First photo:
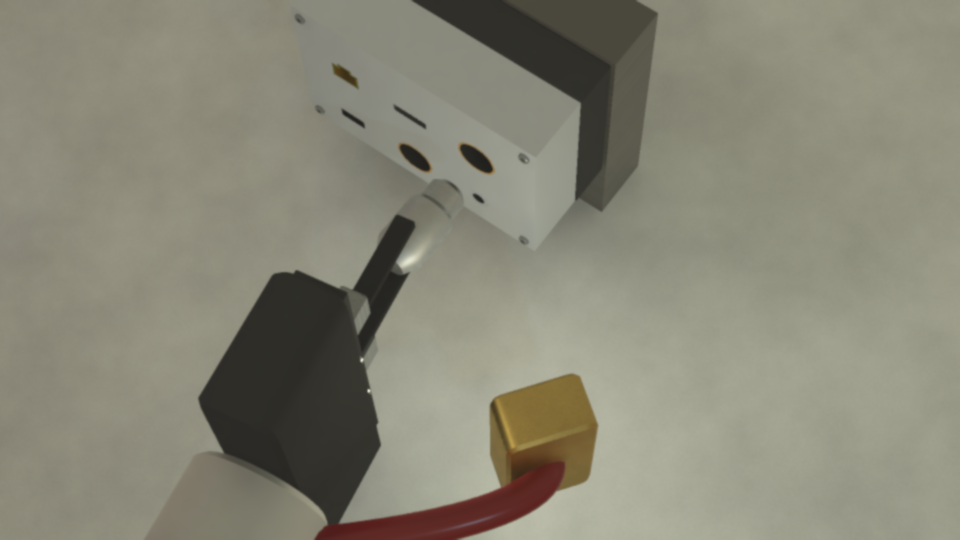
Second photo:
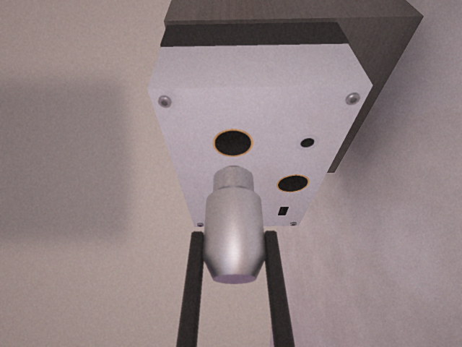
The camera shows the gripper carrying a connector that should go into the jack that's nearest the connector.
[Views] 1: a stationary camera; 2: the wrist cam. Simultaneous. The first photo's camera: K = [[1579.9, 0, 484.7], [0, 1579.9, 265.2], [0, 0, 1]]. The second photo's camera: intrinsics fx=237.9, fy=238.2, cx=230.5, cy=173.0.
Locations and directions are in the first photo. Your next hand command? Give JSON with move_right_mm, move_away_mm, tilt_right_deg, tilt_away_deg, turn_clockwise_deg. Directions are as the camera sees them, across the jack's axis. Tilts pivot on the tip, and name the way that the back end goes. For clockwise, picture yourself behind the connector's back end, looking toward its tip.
{"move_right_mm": -0.1, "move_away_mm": 0.1, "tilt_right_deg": 0, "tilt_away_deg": 0, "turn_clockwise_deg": 0}
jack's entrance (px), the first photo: (476, 158)
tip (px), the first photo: (451, 188)
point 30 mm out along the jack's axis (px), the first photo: (433, 209)
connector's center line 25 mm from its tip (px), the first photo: (415, 231)
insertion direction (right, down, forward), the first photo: [0.59, -0.73, 0.34]
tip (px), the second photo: (233, 173)
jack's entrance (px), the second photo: (232, 143)
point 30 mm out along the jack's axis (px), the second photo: (233, 198)
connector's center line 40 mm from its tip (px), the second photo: (234, 270)
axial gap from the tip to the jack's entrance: 17.8 mm
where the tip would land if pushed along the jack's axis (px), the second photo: (232, 143)
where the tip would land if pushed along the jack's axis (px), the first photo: (476, 158)
